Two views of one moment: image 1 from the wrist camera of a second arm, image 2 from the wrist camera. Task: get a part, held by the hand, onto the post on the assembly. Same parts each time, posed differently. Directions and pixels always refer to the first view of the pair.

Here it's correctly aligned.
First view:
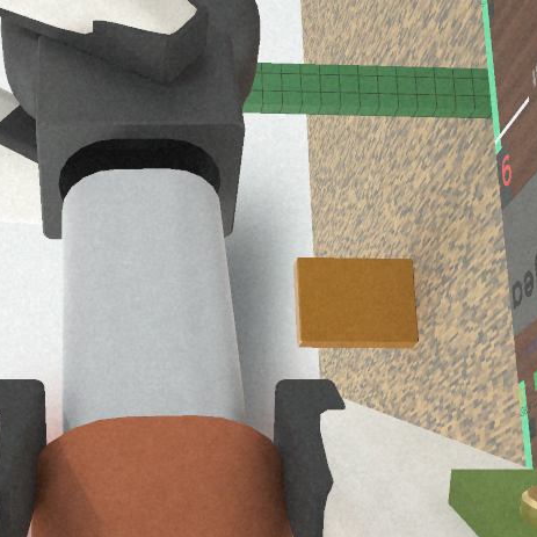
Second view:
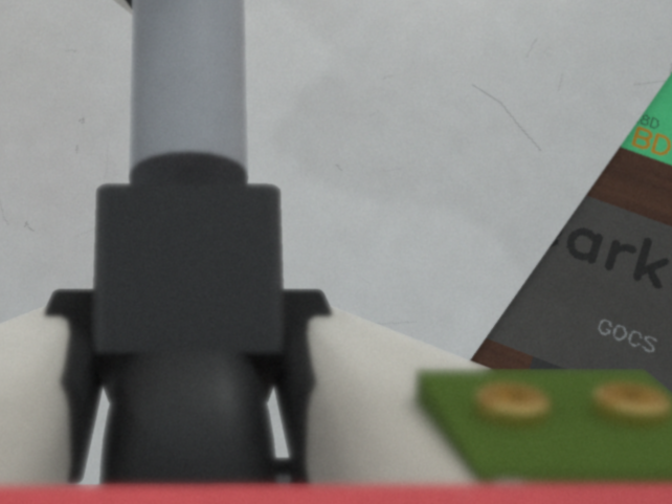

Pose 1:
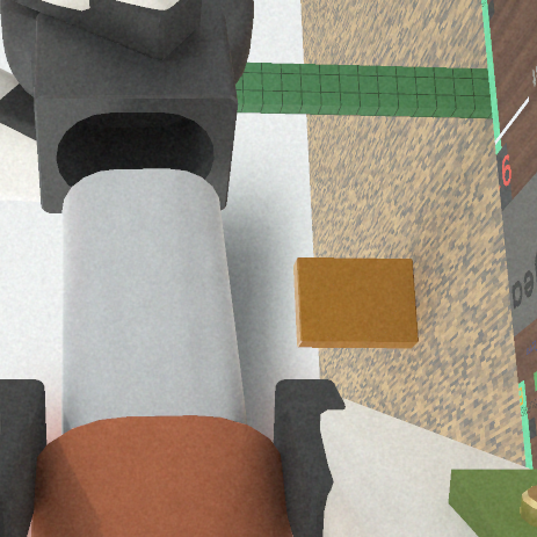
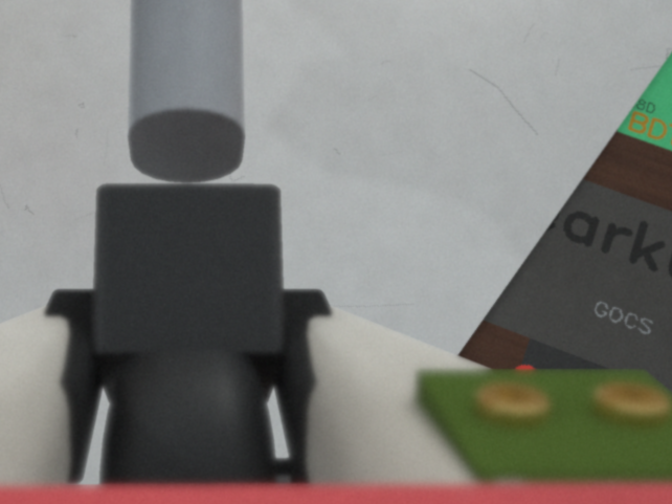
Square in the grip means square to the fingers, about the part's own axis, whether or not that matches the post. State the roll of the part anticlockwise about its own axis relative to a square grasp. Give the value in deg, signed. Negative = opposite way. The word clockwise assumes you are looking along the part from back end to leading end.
0

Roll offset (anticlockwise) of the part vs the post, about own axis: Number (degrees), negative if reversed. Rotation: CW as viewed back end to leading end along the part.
0

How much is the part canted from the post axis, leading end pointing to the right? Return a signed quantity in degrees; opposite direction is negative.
0

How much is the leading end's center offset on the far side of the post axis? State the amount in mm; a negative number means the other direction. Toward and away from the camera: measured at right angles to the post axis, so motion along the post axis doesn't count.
0

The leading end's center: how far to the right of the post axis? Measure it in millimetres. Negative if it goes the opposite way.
0

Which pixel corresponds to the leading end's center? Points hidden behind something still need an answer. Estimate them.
(135, 158)

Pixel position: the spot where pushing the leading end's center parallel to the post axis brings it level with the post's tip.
(138, 213)

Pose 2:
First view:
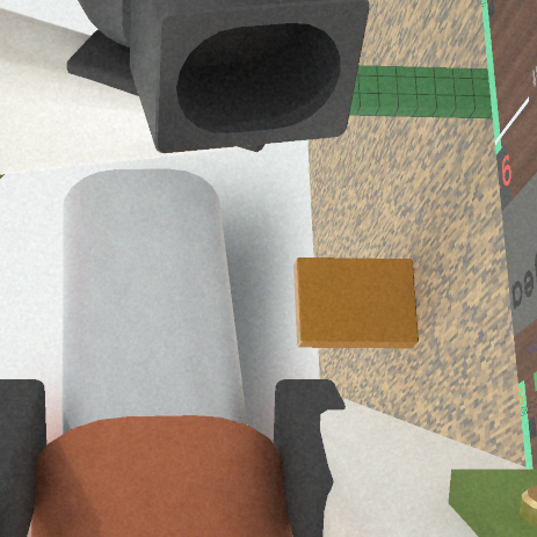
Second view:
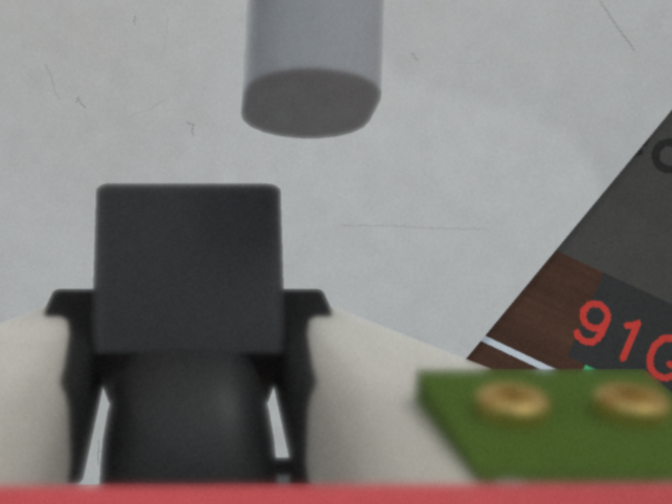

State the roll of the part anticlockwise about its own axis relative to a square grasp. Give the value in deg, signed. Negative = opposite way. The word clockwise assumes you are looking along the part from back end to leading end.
0

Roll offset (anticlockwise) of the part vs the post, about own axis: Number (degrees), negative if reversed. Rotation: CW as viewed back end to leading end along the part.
0

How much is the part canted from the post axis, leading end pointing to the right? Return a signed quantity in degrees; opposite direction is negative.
+8

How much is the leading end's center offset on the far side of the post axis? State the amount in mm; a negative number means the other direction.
-9

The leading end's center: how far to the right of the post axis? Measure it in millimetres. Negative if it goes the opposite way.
+16

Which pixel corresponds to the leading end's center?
(259, 80)

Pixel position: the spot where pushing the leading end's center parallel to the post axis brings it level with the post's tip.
(268, 133)

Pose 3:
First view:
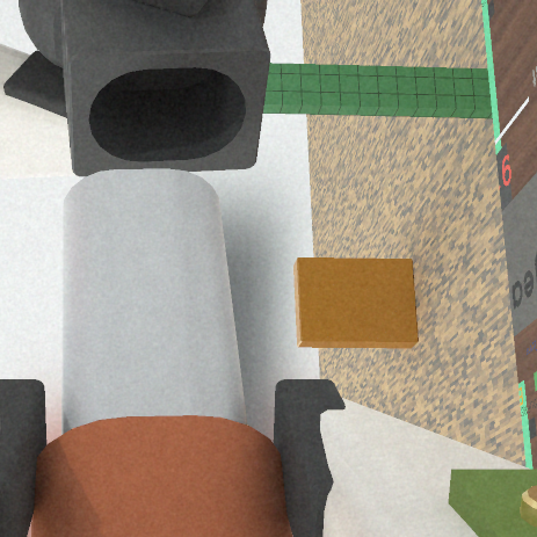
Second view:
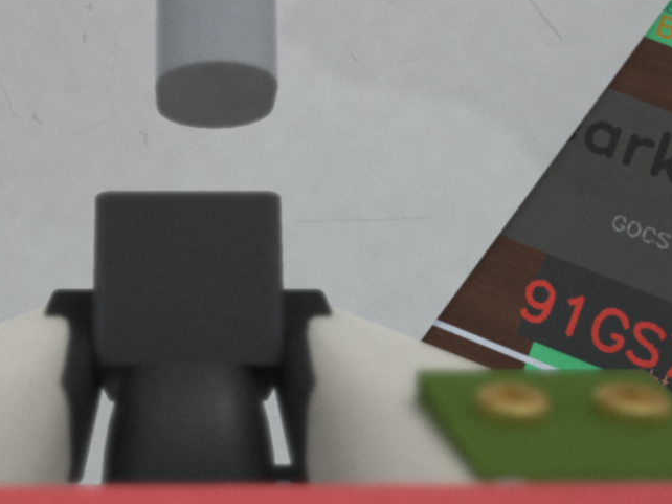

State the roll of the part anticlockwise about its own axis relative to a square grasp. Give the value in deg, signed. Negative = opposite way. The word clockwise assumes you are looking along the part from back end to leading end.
0

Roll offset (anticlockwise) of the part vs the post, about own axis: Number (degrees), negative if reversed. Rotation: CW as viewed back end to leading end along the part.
0

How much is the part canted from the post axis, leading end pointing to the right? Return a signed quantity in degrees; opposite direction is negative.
+3

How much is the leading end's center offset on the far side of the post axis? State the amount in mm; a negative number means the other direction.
-3

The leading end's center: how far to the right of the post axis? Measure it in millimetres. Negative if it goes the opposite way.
+4

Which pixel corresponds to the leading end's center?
(167, 116)

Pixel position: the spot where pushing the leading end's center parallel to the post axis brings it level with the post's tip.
(174, 192)

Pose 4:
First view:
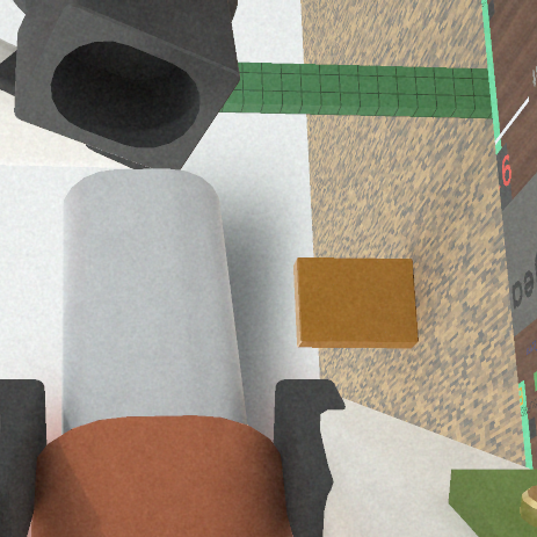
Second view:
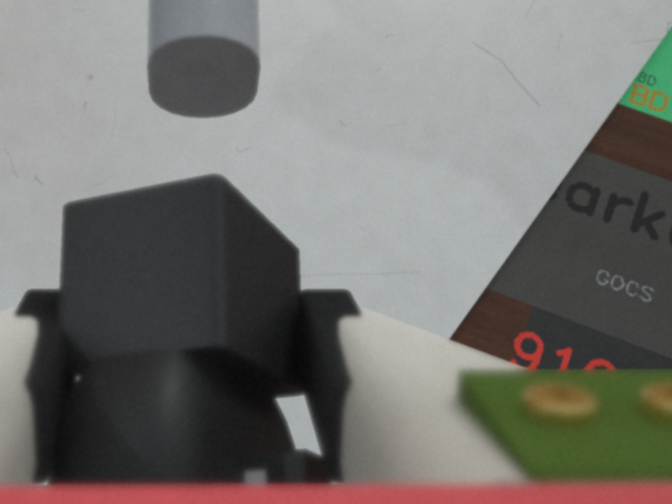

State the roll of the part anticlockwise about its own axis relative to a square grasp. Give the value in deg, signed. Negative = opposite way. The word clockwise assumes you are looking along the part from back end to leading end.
+25

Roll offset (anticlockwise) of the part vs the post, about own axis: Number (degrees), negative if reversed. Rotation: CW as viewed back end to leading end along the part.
+25

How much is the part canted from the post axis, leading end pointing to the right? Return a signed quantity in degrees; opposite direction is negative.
0

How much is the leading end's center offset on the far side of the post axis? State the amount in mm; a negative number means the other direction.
-2

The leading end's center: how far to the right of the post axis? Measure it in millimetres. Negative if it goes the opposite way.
-1

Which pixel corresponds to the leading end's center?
(126, 97)

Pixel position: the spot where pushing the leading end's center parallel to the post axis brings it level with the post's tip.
(131, 200)

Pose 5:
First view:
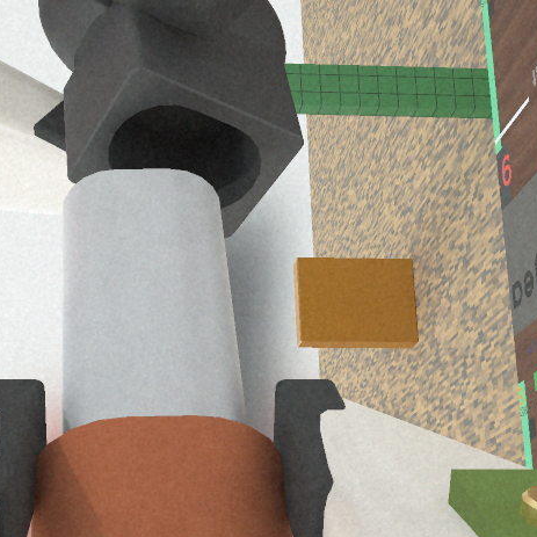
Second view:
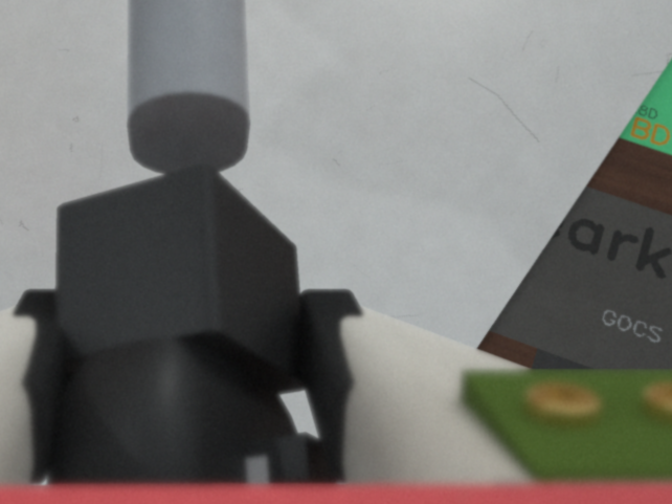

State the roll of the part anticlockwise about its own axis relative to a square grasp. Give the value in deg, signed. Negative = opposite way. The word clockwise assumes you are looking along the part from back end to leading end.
+28

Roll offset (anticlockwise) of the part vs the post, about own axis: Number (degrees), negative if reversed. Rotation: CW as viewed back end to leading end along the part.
+28

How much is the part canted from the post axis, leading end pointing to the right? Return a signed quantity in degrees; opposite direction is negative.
+2

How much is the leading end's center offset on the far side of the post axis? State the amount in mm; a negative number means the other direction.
0

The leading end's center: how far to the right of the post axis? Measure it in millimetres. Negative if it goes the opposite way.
+6

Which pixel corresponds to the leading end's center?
(185, 161)

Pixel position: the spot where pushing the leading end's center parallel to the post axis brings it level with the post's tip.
(190, 206)
